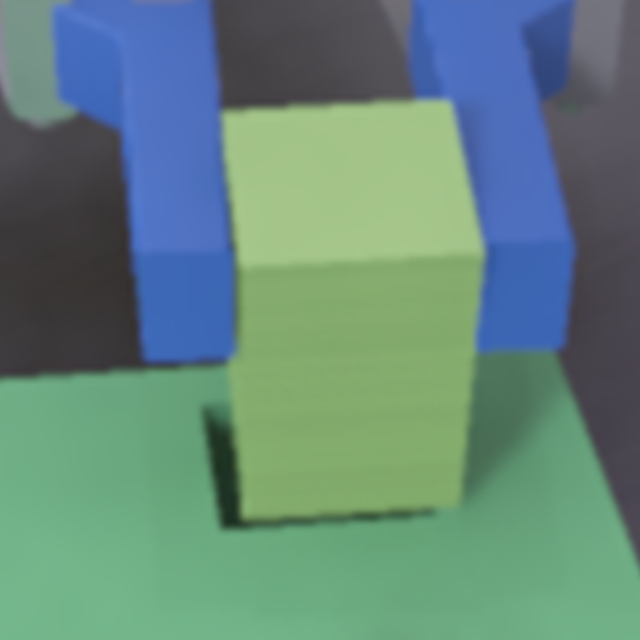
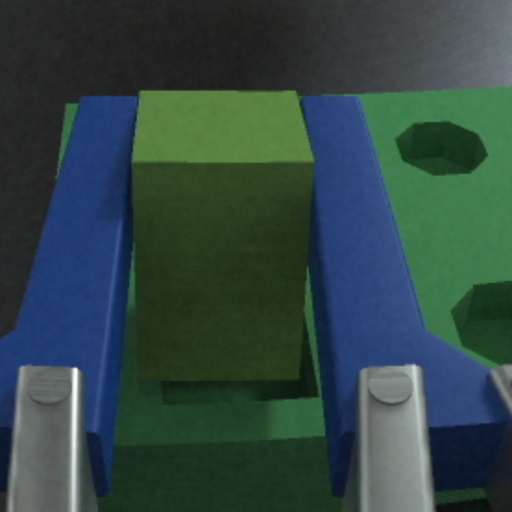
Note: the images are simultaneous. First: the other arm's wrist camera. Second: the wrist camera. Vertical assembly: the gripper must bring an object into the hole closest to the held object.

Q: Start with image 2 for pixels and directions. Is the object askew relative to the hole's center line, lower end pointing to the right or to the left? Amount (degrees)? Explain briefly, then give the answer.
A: Lower end at (216, 333)
30 mm back along its center line: (219, 163)
If it were straight, that would be at (216, 184)
The difference has a component of 2.9 px to the right
At about 7.23 px/mm, that's 2.9 / 7.23 = 0.4 mm
Its upper end leans asin(0.4 / 30) = 1° that way, so its lower end points to the left
So: left, 1°
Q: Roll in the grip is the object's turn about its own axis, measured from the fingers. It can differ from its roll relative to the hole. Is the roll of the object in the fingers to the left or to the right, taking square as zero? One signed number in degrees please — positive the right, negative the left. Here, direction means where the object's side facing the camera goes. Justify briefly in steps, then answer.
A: Across its lower end, its midline runs from (141, 332) to (291, 332)
Square in the fingers, that would run from (141, 331) to (291, 333)
So it's rolled about 2° to the right
So: 2
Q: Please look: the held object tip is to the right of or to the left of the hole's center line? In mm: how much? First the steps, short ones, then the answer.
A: Lower end at (216, 333), hole at (234, 344)
Gap along the axis ≈ 3.0 mm
Pushed straight in, it lands at (216, 345)
Its miss has a component of 18.2 px to the left
Scale that way ≈ 6.38 px/mm
Offset = 18.2 / 6.38 = 2.9 mm
So: left, 2.9 mm
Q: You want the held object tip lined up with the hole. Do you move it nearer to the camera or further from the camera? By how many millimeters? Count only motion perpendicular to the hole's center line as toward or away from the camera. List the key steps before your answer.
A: Image 2: lower end at (216, 333), hole at (234, 344)
Image 1: lower end at (340, 434), hole at (314, 458)
Let g be the gap along the axis, d the offset away from image 2's camera, and s the offset to the right in image 2
s ≈ -2.9 mm
In image 2 it looks 1.8 mm out along the axis: 0.67 g + 0.75 d + 0.01 s = 1.8
In image 1 it looks 2.7 mm out along the axis: 0.8 g - 0.6 d - 0.04 s = 2.7
Solving: g = 3.0 mm, d = -0.3 mm
So: further, 0.3 mm
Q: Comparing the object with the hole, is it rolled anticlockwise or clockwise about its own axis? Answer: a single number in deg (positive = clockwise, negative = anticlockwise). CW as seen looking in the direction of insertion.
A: 2
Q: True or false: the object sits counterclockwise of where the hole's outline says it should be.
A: False.
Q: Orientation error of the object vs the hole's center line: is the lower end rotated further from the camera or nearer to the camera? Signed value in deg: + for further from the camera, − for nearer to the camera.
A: -10
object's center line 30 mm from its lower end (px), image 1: (347, 228)
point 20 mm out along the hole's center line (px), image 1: (317, 306)
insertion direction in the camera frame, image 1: [0.00, 0.77, 0.63]
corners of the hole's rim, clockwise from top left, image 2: (158, 295), (300, 289), (319, 397), (160, 405)
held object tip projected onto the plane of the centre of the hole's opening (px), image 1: (339, 456)
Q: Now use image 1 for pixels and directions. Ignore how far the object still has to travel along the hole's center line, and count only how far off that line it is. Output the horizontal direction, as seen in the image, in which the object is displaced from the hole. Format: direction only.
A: right
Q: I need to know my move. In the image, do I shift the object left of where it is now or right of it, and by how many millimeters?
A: Left of it, 2.8 mm
